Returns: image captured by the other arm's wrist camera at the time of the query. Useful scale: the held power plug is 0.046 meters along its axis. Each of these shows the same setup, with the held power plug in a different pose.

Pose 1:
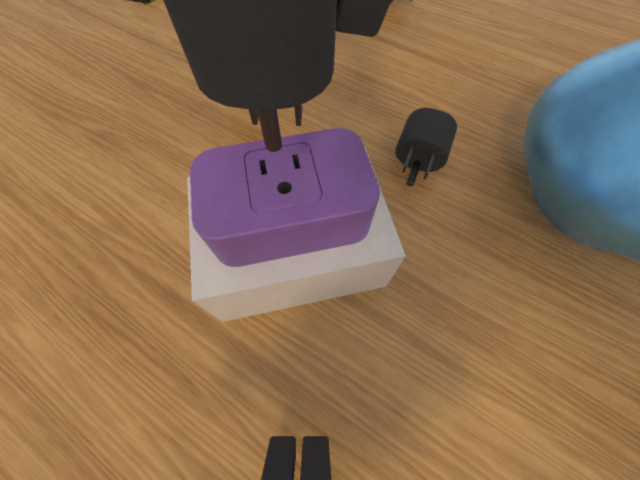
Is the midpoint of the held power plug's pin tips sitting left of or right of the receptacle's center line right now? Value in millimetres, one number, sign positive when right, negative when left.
1

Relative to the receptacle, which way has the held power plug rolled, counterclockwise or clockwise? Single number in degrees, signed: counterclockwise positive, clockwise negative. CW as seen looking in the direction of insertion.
-15

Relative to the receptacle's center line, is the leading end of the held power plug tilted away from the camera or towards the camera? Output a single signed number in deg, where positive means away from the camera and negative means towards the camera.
0
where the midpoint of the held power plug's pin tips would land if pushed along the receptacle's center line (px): (285, 185)

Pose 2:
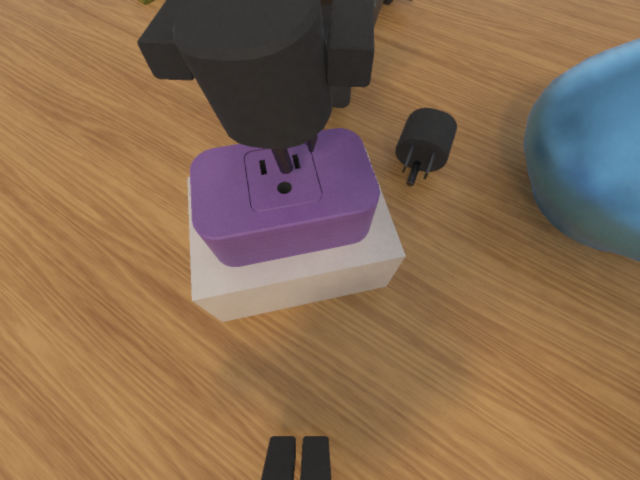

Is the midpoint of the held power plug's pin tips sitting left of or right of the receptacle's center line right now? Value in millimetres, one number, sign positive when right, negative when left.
5

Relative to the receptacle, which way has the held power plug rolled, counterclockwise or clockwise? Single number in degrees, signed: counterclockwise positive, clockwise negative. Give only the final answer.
-27

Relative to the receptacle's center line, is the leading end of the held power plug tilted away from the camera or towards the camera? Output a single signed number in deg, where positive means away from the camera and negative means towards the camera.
0
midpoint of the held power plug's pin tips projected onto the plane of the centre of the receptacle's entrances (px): (294, 174)

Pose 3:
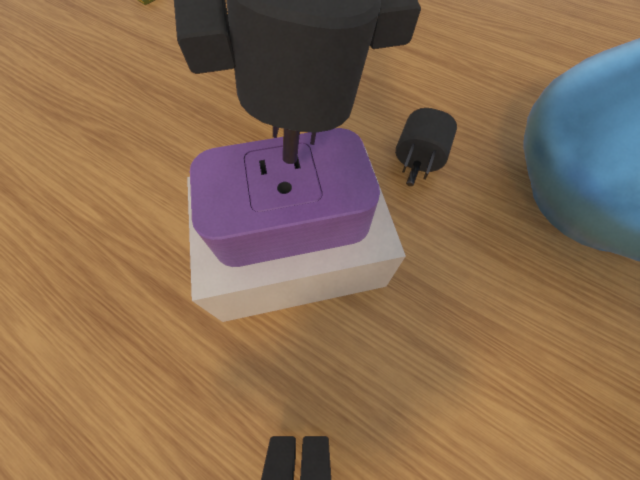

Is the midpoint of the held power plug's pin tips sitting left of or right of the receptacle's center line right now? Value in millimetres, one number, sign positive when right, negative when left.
5

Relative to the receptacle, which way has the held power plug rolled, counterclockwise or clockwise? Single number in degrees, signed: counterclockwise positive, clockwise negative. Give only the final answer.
-19

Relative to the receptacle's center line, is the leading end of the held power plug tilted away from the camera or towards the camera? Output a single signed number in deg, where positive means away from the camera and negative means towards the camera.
-1
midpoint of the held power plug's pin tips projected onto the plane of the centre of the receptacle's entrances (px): (295, 172)

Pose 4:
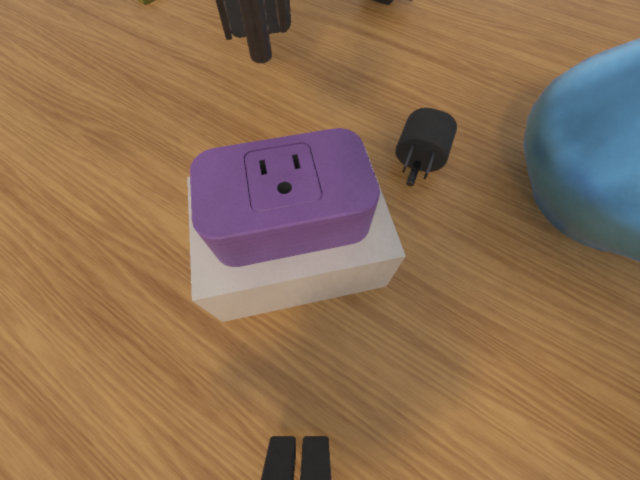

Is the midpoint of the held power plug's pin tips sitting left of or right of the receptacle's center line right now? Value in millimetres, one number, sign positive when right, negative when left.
0

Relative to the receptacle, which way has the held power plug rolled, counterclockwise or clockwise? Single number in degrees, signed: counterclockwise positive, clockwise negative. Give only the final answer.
0

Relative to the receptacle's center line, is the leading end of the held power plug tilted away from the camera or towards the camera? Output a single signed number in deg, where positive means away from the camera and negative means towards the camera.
0
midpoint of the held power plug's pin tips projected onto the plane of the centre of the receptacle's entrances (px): (281, 175)
